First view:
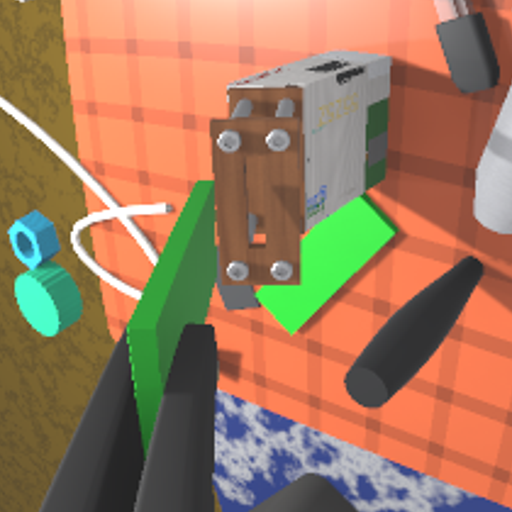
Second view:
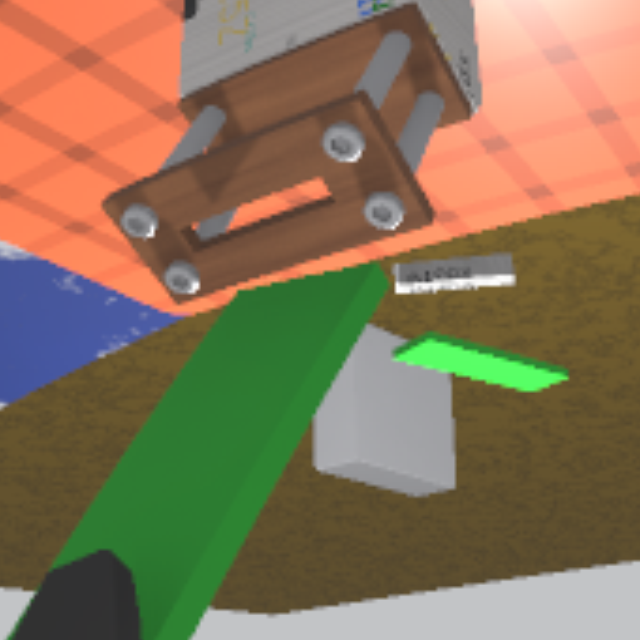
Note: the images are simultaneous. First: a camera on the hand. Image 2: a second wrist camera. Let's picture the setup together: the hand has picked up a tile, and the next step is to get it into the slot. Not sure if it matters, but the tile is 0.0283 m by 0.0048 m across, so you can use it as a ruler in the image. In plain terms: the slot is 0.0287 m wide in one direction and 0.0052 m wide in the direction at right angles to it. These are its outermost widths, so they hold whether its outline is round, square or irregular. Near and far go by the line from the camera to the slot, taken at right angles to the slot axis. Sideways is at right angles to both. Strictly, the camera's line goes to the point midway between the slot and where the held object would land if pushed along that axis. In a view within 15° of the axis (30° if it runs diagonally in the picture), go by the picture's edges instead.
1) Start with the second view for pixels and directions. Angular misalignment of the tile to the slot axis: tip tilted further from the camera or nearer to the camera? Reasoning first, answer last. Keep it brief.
If it were straight, the tile would be seen about 41° from end-on
It's seen about 45° from end-on
Its rear end leans 45 - 41 = 4° further from the camera, so its tip points nearer to the camera
So: Nearer
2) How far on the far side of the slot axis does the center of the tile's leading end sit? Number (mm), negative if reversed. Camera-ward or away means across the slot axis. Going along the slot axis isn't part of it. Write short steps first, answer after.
The second view: tip at (311, 286), slot at (254, 216)
The first view: tip at (207, 227), slot at (254, 203)
Let g be the gap along the axis, d the offset away from the second view's camera, and s the offset to the right in the second view
s ≈ 13.7 mm
In the second view it looks 5.8 mm out along the axis: 0.63 g + 0.77 d - 0.05 s = 5.8
In the first view it looks 9.7 mm out along the axis: 0.4 g - 0.56 d + 0.73 s = 9.7
Solving: g = 5.1 mm, d = 4.2 mm
So: 4.2
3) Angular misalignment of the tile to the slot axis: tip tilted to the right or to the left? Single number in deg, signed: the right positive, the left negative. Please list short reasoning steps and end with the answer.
Tip at (311, 286)
50 mm back along its center line: (171, 507)
If it were straight, that would be at (211, 513)
The difference has a component of 38.6 px to the left
At about 7.31 px/mm, that's 38.6 / 7.31 = 5.3 mm
Its rear end leans asin(5.3 / 50) = 6° that way, so its tip points to the right
So: 6
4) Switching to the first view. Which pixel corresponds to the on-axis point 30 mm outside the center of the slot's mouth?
(243, 251)
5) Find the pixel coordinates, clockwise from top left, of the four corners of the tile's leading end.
(197, 180), (214, 179), (217, 273), (201, 273)
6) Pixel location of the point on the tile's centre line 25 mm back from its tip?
(196, 259)
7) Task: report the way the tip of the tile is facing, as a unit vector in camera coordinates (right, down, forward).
[-0.06, -0.53, 0.85]
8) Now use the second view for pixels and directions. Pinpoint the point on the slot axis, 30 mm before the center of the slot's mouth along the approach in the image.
(190, 331)
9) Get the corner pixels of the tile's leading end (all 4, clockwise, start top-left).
(238, 290), (377, 260), (390, 284), (251, 311)
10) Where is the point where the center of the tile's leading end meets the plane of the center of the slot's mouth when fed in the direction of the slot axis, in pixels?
(319, 268)
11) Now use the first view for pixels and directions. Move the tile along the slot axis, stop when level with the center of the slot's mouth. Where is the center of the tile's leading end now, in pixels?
(210, 220)
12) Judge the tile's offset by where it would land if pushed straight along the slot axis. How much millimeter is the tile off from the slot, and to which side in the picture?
11.0 mm to the left
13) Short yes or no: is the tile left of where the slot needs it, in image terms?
Yes
